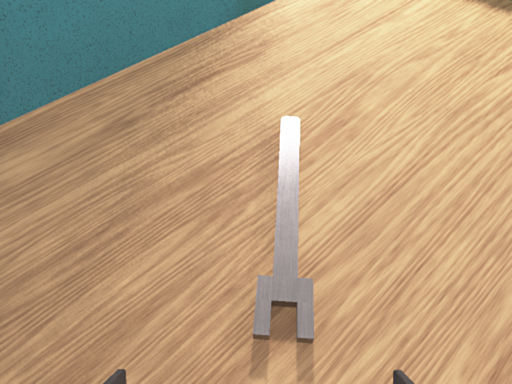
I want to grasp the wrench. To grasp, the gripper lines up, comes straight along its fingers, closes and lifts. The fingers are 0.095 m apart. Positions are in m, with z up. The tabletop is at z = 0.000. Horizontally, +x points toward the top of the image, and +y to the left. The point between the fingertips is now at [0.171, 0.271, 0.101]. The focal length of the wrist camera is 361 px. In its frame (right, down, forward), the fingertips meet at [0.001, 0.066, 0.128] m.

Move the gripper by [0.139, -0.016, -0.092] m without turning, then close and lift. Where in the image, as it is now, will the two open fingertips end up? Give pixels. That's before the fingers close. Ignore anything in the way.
[220, 209] and [340, 209]

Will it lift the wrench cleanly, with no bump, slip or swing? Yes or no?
Yes
